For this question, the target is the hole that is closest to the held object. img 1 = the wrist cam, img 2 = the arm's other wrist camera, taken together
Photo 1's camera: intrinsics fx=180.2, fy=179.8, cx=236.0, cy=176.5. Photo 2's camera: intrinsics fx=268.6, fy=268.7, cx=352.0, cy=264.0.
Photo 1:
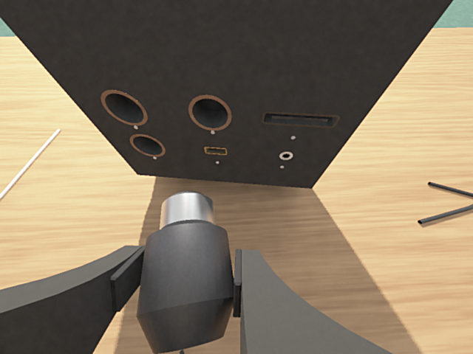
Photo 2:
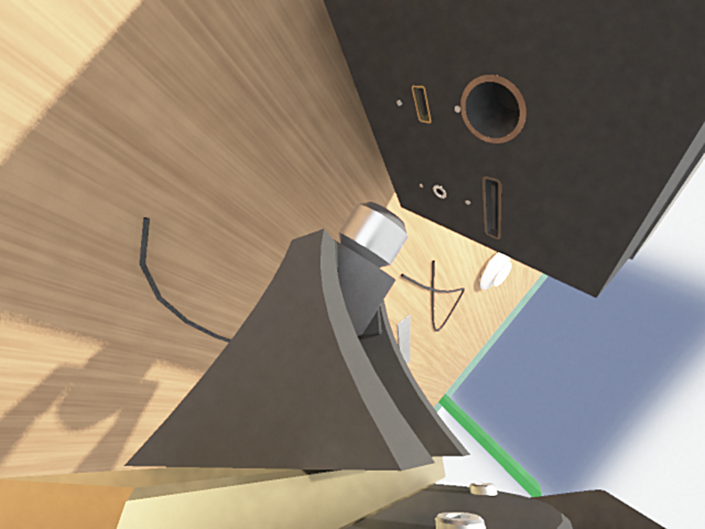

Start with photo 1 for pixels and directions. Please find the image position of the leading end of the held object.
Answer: (188, 200)

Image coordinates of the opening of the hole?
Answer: (210, 114)

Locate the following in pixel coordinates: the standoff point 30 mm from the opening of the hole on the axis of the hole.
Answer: (197, 164)

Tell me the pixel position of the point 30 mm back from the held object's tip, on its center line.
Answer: (189, 301)

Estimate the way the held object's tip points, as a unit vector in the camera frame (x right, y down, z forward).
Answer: [-0.17, -0.79, 0.59]

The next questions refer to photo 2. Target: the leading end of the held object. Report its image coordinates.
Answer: (386, 214)

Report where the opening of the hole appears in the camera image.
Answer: (490, 111)

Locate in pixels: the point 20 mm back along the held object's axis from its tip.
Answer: (347, 275)

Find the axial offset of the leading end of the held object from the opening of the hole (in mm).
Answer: 45.8 mm

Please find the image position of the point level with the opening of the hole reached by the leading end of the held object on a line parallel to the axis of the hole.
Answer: (490, 111)

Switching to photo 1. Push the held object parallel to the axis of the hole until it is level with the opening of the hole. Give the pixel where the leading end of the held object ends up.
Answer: (210, 114)

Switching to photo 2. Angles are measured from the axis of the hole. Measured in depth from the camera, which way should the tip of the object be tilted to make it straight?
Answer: Away from the camera

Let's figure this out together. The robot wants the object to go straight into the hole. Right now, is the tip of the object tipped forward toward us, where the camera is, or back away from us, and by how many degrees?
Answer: Forward toward us, 7.5 degrees.

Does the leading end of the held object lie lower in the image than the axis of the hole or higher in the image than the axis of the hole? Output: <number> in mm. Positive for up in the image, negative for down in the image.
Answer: 0.0

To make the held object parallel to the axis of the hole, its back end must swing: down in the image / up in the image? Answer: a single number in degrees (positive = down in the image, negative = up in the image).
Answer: -13.5

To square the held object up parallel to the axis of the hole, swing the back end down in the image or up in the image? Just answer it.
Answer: Up

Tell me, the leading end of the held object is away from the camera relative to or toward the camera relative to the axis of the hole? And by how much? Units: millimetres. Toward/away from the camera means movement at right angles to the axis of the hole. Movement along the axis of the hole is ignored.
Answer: 0.0 mm
